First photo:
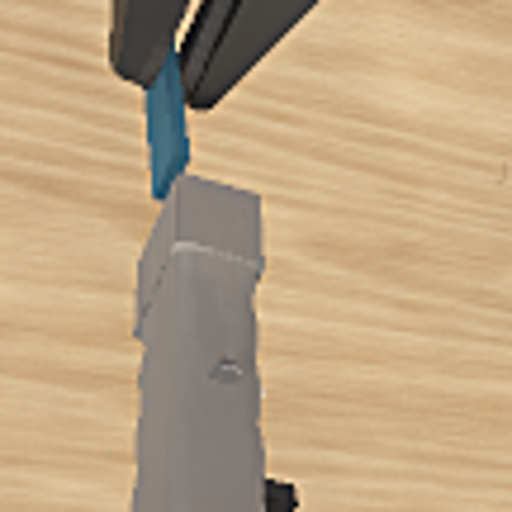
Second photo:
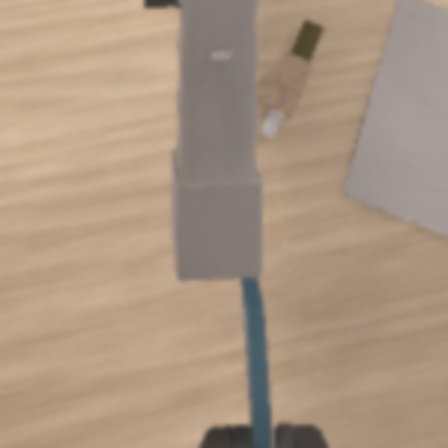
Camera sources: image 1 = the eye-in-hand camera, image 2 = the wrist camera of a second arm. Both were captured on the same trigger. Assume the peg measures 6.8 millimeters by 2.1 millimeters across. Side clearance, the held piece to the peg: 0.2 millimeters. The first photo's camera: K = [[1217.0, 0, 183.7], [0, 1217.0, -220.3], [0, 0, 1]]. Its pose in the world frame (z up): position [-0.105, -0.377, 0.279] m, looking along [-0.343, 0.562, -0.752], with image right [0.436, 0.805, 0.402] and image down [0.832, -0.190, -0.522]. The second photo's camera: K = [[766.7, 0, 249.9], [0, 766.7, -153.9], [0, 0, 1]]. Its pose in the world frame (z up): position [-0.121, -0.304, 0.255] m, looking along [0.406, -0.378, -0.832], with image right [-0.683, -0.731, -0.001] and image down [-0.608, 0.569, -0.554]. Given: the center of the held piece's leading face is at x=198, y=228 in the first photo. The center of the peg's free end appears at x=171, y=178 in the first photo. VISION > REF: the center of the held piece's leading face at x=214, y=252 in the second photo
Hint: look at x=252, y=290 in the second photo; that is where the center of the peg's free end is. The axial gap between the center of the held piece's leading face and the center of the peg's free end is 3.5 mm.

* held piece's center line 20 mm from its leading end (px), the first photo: x=197, y=379
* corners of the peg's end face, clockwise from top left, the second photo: x=240, y=276, x=257, y=274, x=264, y=306, x=246, y=308
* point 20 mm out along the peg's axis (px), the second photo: x=241, y=122
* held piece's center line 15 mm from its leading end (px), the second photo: x=215, y=126
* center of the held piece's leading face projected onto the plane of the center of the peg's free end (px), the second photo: x=216, y=281
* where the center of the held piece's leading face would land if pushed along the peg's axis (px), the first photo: x=195, y=207

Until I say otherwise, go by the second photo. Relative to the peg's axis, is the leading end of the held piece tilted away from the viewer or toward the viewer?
toward

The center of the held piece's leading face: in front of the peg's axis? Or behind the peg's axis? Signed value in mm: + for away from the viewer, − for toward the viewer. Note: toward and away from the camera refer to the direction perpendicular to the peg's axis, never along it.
2.8

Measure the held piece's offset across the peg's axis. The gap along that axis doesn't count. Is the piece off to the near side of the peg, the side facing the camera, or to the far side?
far
